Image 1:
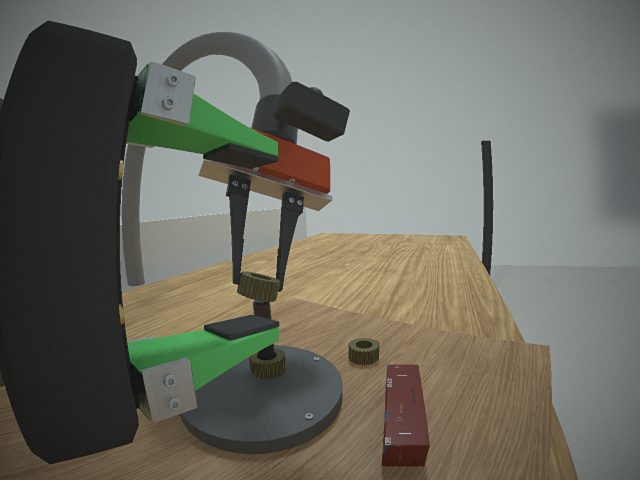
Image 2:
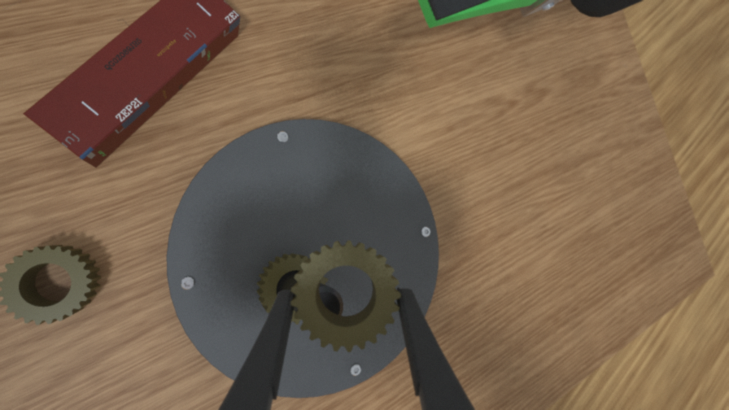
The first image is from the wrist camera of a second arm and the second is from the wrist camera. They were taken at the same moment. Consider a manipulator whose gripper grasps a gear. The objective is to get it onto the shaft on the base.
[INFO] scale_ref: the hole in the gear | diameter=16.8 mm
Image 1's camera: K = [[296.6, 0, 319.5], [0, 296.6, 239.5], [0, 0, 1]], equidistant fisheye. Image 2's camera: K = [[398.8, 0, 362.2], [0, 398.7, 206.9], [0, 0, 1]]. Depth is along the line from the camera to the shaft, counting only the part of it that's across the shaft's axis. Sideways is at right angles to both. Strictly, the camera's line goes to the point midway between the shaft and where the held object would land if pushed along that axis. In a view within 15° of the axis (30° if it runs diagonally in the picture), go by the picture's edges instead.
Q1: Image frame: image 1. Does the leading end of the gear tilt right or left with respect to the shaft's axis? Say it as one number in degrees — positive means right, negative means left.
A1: -17
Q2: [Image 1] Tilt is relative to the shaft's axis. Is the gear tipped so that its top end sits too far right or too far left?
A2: right
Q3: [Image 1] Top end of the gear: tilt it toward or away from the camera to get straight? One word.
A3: toward
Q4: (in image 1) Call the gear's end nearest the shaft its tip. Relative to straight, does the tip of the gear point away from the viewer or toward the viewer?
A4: toward
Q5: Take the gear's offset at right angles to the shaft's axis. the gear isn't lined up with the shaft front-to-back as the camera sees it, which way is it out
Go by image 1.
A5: forward, toward the camera
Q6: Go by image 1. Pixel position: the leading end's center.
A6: (256, 295)
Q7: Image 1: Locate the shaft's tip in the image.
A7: (261, 300)
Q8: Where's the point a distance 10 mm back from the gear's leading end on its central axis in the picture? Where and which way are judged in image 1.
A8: (259, 283)
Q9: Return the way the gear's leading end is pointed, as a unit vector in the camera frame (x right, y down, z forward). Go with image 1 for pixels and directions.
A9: [-0.24, 0.97, -0.02]
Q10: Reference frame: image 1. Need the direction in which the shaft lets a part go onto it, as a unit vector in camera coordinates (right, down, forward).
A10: [0.03, 0.99, 0.13]
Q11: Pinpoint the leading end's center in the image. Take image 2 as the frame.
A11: (345, 288)
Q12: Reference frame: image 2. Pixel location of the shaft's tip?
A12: (324, 308)
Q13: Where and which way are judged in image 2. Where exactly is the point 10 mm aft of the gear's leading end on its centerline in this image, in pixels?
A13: (345, 293)
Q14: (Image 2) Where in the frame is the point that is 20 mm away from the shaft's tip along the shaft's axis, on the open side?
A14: (343, 320)
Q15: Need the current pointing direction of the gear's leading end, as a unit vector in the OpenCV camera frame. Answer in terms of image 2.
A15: [-0.04, 0.07, 1.00]
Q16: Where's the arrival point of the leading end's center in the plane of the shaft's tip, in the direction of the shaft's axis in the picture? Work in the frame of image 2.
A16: (339, 286)
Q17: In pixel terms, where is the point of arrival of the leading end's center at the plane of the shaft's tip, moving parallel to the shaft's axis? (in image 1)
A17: (257, 303)
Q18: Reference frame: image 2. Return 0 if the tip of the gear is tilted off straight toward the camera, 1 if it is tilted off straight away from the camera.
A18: 1
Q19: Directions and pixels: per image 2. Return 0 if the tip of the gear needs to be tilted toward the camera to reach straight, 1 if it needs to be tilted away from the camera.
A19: 0
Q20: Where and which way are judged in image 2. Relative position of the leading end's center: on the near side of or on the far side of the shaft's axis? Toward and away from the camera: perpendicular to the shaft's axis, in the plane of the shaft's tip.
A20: far side
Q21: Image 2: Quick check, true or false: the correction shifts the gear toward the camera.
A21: True
